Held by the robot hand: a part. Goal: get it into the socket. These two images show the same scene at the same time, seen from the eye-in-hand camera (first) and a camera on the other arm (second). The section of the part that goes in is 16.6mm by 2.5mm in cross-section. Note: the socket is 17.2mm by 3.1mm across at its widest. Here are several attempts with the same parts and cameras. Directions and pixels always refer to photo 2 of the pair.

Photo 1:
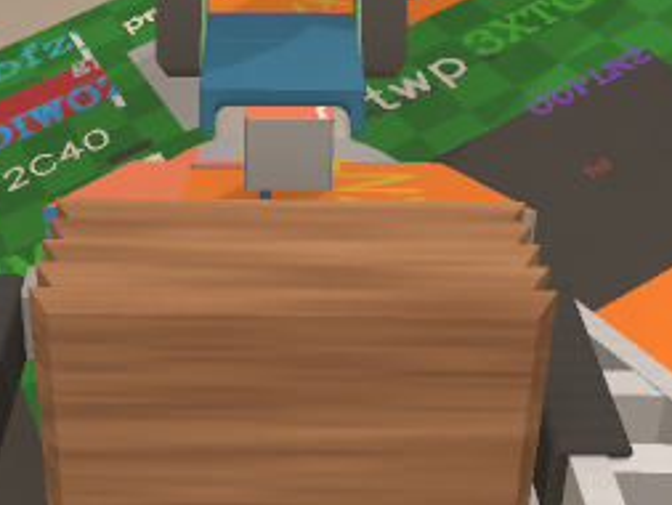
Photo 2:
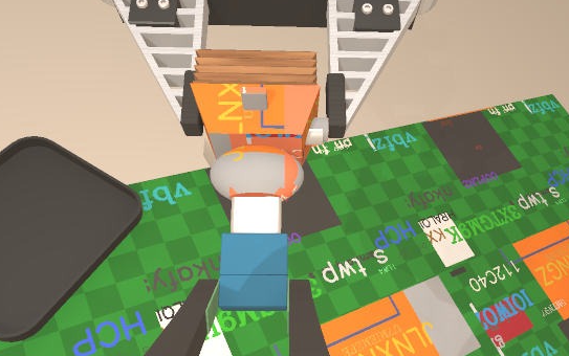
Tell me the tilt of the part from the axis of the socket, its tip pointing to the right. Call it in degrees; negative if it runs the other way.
0
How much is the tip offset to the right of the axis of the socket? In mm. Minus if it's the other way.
0.0
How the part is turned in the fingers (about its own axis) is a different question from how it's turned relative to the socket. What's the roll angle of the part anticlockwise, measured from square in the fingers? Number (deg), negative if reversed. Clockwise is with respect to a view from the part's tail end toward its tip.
0
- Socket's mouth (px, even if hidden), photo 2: (255, 236)
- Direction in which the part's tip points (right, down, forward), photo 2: [0.01, 0.96, -0.28]

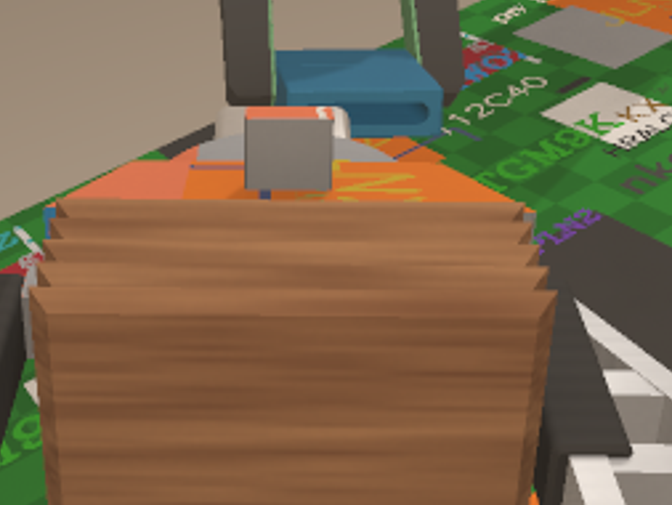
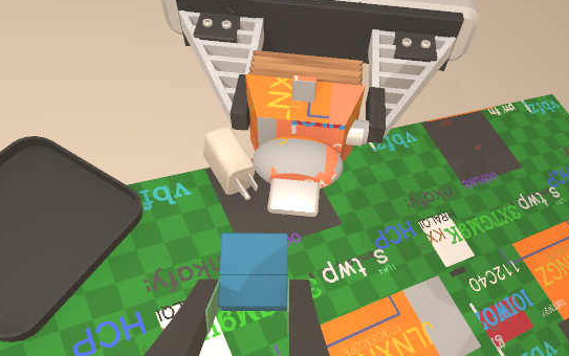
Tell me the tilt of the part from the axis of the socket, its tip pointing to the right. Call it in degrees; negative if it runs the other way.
-6
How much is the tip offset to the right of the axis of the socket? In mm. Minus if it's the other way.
+11.9
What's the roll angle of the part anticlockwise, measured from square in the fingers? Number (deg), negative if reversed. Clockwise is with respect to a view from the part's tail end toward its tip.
0
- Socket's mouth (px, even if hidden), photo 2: (255, 236)
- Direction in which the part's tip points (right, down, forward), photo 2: [-0.08, 0.87, -0.48]

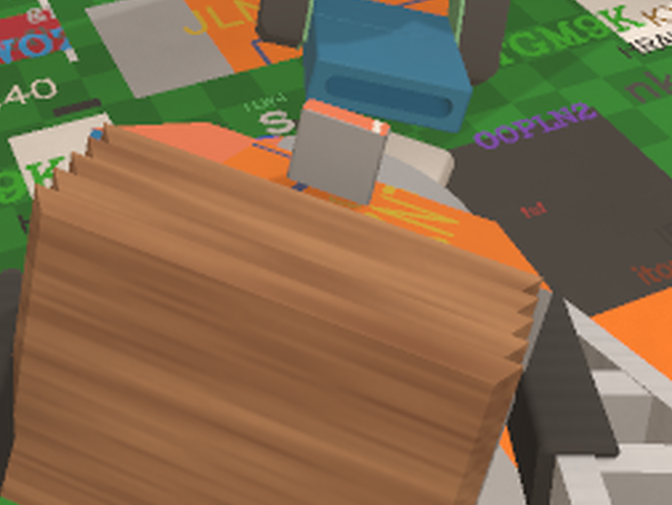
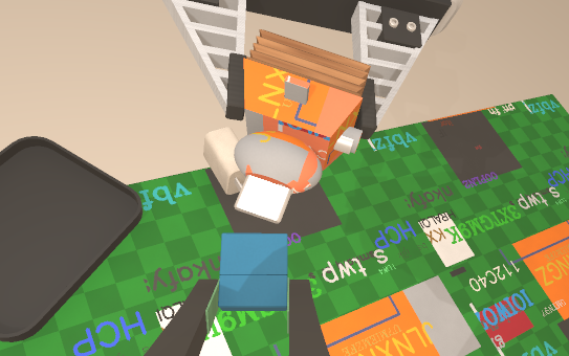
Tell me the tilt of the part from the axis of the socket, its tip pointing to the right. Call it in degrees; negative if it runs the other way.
-19
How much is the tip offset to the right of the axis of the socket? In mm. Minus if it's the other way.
+0.1
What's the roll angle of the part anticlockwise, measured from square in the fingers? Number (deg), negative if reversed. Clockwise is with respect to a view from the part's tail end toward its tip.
-11
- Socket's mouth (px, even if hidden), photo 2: (255, 236)
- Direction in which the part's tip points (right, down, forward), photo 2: [-0.32, 0.91, -0.28]

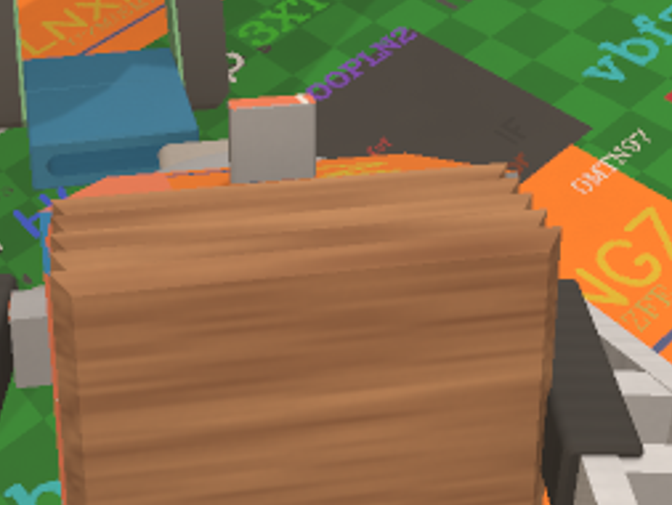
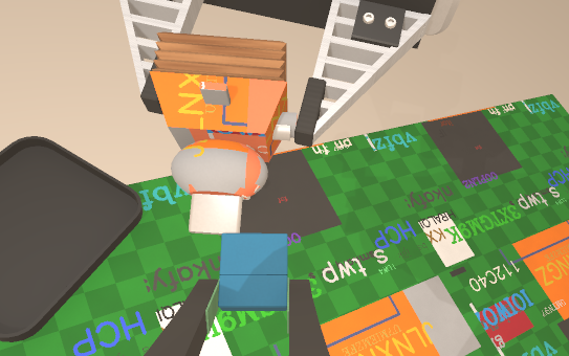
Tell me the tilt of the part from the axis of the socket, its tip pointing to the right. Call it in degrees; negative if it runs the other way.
-2
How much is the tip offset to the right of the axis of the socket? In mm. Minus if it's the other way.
-13.4
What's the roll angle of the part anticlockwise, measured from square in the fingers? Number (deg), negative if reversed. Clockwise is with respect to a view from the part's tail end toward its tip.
+1
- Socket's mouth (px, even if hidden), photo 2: (255, 236)
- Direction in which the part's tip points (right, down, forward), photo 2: [-0.06, 0.99, -0.15]

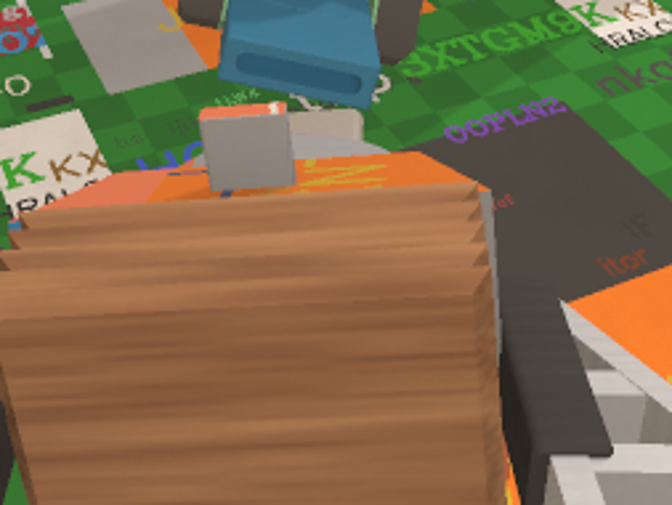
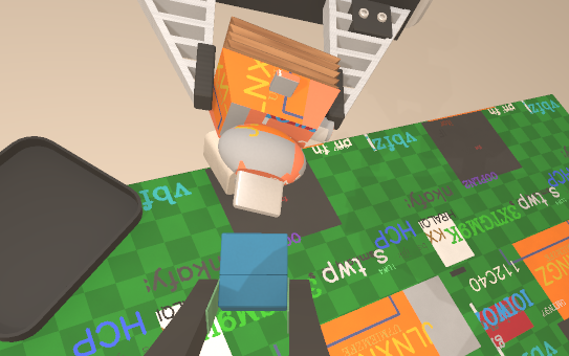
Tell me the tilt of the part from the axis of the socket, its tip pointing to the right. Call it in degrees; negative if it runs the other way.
-5
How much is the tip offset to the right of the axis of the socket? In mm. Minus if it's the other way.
+0.1
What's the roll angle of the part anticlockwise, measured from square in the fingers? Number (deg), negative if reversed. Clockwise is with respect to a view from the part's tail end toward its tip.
+8
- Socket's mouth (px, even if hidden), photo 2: (255, 236)
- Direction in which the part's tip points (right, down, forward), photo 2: [-0.08, 0.96, -0.28]
